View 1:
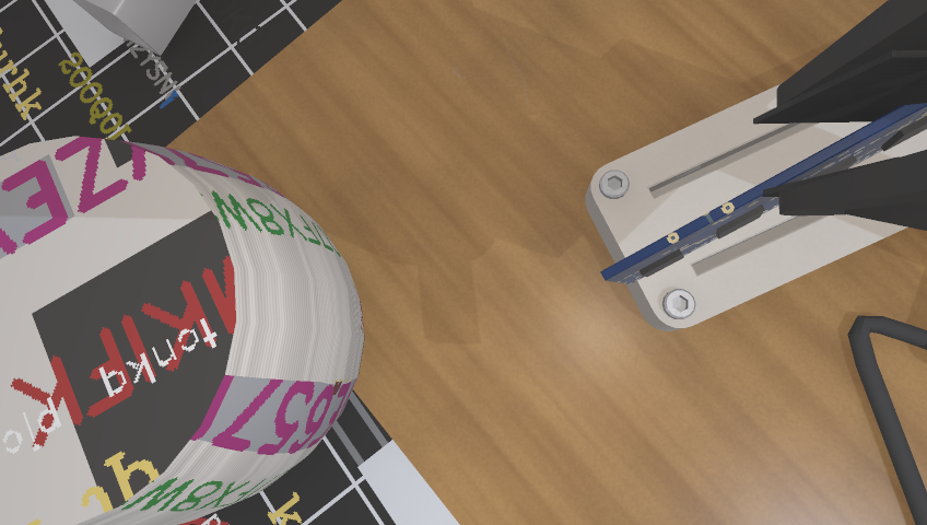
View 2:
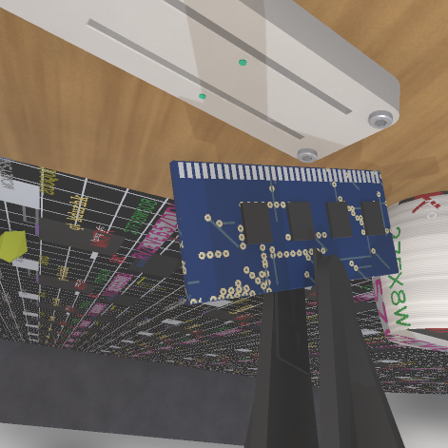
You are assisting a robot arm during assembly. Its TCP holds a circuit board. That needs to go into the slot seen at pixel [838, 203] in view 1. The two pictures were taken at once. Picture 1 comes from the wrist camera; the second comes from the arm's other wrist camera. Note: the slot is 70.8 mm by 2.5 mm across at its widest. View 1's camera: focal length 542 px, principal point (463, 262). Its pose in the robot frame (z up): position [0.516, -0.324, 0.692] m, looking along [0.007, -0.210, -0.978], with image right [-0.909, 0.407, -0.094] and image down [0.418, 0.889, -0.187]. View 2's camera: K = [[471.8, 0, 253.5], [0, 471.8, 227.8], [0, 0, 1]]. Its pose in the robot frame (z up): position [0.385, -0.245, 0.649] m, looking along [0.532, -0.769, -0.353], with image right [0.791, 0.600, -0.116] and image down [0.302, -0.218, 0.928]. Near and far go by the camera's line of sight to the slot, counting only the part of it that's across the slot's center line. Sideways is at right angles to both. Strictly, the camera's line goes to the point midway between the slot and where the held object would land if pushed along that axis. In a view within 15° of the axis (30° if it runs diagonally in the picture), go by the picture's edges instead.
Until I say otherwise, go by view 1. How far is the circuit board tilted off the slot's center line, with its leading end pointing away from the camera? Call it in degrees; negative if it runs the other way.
20
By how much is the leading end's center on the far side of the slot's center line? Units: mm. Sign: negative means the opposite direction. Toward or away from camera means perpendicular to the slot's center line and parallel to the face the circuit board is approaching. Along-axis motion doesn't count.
-19.3
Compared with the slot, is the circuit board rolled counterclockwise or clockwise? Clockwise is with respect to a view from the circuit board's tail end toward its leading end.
Counterclockwise
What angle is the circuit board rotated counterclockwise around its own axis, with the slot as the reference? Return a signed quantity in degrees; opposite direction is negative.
2
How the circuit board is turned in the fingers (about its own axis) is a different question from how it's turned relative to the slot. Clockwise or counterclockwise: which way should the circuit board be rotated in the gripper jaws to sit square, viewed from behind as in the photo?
Clockwise
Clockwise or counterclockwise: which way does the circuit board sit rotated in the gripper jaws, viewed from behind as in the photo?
Counterclockwise
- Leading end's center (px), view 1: (797, 190)
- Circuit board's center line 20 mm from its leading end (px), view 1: (818, 167)
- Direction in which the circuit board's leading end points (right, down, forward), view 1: [0.41, 0.06, 0.91]
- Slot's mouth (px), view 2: (253, 53)
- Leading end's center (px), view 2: (291, 167)
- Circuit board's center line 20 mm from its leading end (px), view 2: (303, 241)
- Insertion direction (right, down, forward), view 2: [0.12, -0.93, 0.35]
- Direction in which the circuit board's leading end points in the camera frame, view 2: [-0.14, -0.98, 0.13]
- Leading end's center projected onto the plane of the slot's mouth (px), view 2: (298, 96)
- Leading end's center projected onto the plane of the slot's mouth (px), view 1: (747, 221)
